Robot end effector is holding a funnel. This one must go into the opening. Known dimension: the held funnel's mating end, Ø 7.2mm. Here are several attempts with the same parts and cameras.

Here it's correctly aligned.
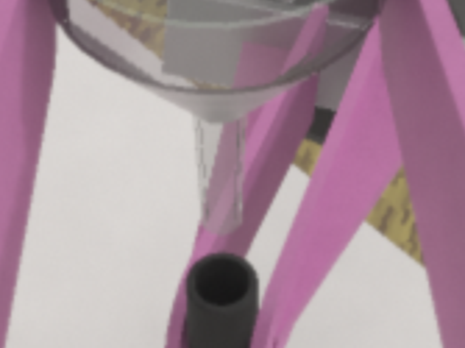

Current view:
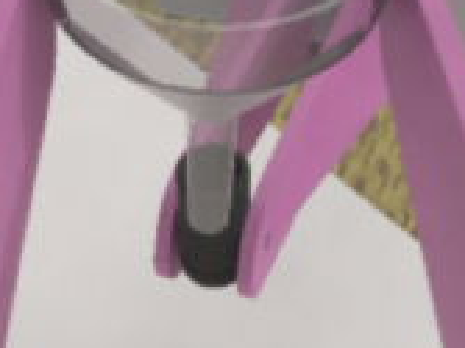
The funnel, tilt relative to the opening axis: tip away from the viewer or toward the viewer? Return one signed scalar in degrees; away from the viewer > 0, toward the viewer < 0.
+1
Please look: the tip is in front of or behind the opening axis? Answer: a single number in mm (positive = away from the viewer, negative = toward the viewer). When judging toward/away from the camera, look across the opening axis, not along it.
-9.3

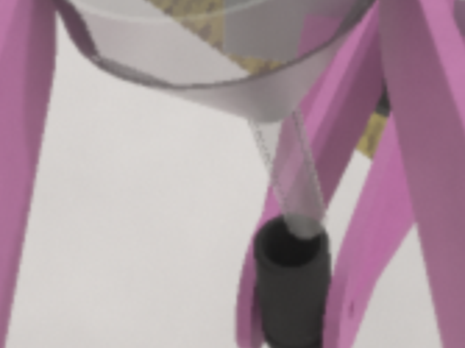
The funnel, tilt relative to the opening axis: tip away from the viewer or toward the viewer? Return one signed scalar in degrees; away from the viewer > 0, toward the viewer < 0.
-2
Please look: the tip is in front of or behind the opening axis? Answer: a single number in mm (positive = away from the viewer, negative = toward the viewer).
+0.1
